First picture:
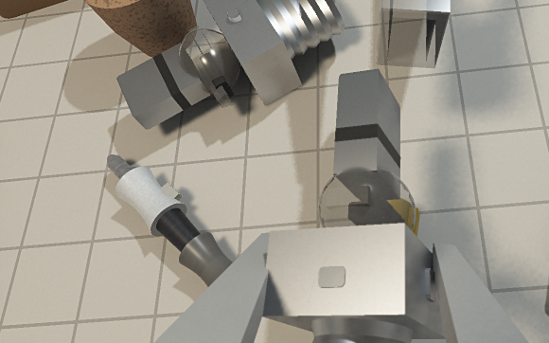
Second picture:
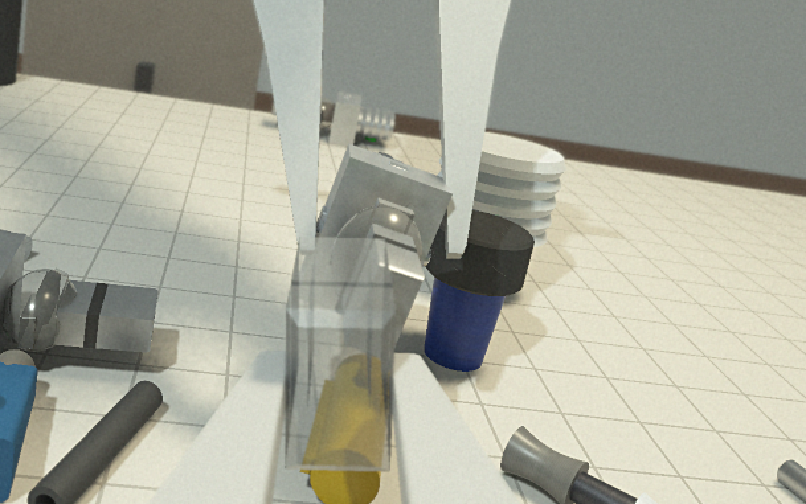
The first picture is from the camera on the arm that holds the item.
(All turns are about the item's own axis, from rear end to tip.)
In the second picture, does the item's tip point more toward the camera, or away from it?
Toward
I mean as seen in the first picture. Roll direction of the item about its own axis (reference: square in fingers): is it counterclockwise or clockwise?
Counterclockwise
